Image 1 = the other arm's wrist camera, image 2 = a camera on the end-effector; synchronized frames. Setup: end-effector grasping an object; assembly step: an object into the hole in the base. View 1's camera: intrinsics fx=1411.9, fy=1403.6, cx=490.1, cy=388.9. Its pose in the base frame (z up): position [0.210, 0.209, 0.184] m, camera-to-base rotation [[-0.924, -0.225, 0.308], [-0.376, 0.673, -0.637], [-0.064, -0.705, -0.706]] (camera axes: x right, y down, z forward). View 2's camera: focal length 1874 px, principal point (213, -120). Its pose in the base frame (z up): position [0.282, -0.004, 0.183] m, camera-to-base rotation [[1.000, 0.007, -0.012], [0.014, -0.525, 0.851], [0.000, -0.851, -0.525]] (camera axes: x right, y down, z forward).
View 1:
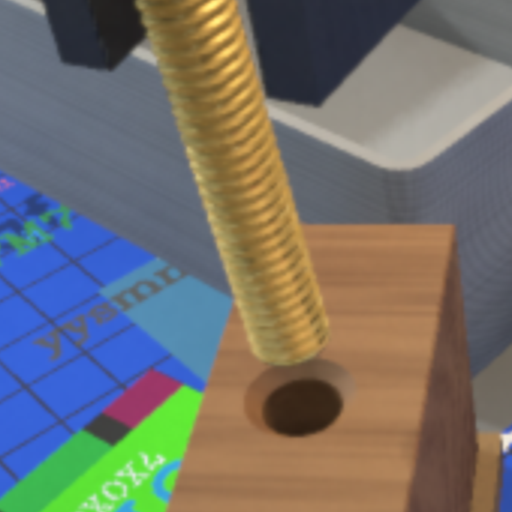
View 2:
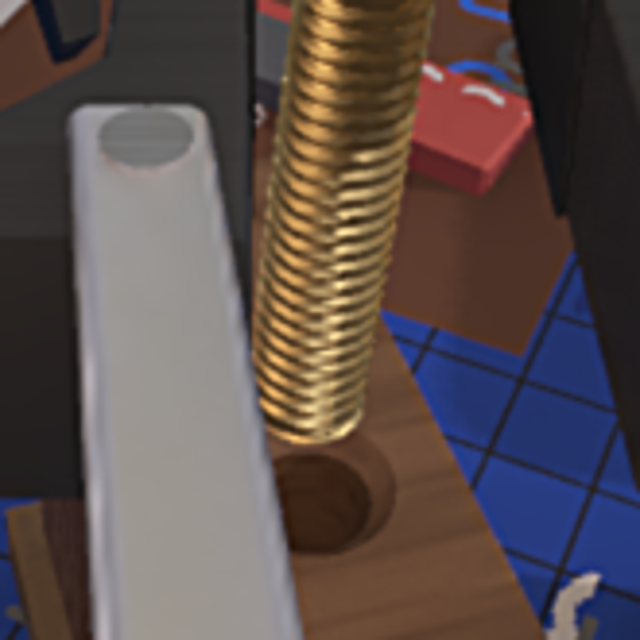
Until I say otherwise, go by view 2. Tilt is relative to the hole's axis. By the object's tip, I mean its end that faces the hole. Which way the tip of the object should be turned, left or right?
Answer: It should be turned to the right.
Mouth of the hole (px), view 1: (299, 396)
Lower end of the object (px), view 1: (292, 342)
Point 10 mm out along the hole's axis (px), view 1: (287, 340)
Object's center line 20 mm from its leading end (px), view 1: (251, 211)
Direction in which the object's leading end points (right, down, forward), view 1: [0.14, 0.72, 0.68]
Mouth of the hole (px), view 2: (309, 485)
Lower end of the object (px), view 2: (302, 401)
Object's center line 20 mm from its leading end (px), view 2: (330, 217)
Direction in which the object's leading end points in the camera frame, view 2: [-0.08, 0.84, 0.53]
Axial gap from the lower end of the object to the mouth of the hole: 9.9 mm
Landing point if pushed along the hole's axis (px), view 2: (299, 484)
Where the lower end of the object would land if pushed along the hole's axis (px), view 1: (305, 398)
